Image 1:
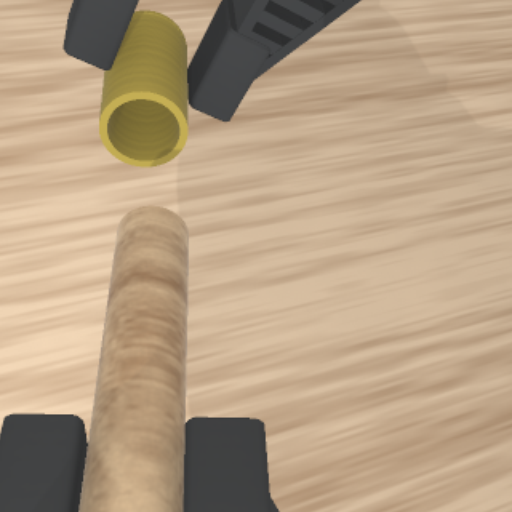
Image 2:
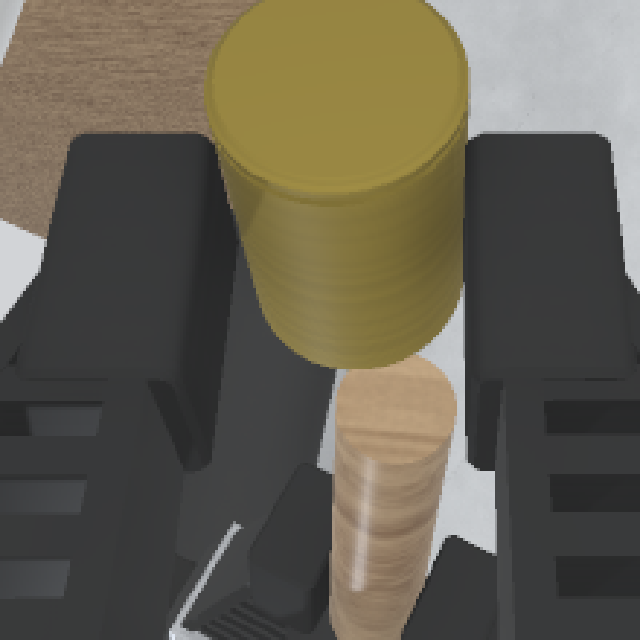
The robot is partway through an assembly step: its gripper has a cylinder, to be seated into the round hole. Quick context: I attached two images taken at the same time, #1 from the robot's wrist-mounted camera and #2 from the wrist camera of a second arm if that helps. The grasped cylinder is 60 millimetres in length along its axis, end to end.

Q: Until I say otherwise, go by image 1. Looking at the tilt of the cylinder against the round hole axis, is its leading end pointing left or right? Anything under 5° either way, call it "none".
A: none
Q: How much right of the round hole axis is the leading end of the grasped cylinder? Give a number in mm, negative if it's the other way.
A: 2.5
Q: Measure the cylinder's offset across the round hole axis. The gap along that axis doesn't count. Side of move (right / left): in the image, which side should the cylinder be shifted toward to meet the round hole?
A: Left
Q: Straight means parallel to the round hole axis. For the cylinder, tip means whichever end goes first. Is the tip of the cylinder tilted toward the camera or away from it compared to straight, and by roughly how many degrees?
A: Away from the camera, 7.9°
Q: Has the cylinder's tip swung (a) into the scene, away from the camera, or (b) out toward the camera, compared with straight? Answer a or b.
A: a
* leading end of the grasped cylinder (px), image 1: (153, 236)
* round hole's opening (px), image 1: (143, 131)
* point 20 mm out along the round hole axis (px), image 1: (140, 201)
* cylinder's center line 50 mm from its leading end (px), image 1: (133, 483)
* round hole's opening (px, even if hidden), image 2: (360, 271)
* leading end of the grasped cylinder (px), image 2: (396, 405)
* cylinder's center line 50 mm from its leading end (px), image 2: (377, 581)
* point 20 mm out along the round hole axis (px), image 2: (370, 363)
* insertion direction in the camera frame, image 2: [0.00, -0.60, -0.80]
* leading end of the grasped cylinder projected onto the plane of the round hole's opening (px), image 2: (386, 282)
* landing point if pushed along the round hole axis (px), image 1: (156, 131)
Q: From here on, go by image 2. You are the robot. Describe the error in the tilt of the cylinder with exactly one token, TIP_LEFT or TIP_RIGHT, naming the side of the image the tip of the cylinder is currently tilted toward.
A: TIP_RIGHT
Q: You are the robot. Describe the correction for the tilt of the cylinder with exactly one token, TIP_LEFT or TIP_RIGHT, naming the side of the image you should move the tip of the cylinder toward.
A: TIP_LEFT
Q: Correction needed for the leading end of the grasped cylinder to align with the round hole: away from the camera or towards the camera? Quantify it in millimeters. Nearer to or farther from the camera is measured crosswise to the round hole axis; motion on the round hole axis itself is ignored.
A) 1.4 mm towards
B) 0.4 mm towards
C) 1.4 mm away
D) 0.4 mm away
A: C
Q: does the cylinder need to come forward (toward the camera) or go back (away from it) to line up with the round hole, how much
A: back, 1.4 mm
